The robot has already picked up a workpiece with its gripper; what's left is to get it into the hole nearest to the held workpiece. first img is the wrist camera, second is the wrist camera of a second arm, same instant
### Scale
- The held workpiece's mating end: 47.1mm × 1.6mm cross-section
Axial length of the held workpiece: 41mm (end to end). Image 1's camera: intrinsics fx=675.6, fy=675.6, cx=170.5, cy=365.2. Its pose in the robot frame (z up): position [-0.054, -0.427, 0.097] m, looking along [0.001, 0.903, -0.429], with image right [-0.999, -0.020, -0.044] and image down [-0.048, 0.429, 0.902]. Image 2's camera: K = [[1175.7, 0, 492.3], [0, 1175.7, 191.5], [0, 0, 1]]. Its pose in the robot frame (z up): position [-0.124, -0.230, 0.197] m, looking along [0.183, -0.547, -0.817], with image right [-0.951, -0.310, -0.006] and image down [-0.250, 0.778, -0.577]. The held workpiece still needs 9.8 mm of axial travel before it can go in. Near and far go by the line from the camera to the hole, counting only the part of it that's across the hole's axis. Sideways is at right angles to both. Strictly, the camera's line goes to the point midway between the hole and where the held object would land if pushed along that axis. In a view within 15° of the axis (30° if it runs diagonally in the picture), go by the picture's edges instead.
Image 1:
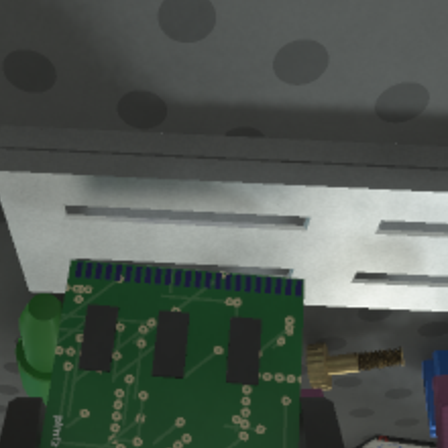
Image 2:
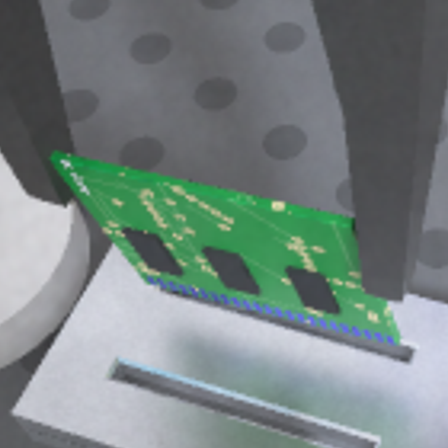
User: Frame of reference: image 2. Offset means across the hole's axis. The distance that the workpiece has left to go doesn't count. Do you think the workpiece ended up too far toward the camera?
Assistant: Yes

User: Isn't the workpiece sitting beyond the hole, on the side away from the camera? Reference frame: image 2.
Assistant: No

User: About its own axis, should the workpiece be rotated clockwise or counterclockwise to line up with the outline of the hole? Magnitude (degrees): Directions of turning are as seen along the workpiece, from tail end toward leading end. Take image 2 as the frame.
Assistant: Clockwise, 1°

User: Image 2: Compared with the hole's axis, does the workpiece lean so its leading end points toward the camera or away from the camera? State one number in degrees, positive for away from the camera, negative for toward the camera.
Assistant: 3

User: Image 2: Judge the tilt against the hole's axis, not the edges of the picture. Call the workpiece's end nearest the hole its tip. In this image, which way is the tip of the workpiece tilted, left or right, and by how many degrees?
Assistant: Right, 6 degrees

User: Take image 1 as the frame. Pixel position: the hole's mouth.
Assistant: (185, 218)

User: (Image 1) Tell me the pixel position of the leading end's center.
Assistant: (186, 270)

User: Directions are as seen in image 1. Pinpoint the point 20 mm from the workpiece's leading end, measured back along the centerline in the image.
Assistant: (177, 363)

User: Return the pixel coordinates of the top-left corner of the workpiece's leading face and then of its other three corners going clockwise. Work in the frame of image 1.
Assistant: (72, 259), (302, 278), (301, 281), (74, 263)

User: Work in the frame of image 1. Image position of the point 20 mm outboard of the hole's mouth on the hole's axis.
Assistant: (181, 303)

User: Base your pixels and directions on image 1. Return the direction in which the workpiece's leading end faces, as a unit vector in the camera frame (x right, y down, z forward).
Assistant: [0.10, -0.94, 0.33]

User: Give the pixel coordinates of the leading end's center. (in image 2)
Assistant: (270, 310)

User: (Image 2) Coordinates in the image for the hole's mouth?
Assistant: (284, 316)

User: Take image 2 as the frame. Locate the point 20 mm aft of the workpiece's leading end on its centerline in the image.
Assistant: (238, 256)

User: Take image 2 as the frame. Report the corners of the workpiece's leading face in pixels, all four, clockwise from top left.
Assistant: (152, 276), (399, 337), (396, 345), (148, 284)

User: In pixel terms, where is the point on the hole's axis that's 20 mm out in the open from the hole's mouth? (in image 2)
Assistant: (266, 257)

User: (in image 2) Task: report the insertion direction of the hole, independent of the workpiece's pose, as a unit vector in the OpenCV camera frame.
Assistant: [0.01, 0.58, 0.82]

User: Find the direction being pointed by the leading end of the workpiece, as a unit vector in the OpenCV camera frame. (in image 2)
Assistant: [0.09, 0.50, 0.86]

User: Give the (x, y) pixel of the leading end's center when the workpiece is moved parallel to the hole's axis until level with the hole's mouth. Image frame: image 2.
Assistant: (279, 337)

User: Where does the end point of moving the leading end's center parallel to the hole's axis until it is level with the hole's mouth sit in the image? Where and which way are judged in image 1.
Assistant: (188, 230)
